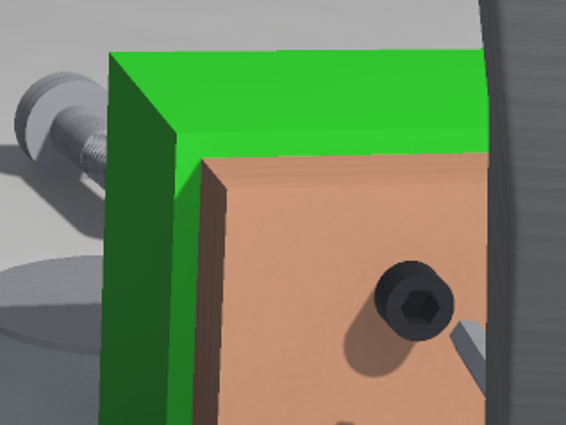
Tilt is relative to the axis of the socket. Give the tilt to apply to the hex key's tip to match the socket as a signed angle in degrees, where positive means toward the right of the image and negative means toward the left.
-6°
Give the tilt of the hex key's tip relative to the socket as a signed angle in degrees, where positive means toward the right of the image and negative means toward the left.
+6°
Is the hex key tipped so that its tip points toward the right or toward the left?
Its tip points toward the right.
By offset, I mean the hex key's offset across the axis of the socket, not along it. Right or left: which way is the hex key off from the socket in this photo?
It's off to the right.
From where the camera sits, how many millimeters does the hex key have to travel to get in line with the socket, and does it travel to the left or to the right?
3 mm, to the left
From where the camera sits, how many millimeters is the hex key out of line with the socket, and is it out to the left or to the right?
3 mm, to the right
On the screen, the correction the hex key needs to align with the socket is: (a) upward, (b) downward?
(a) upward
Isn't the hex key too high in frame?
No
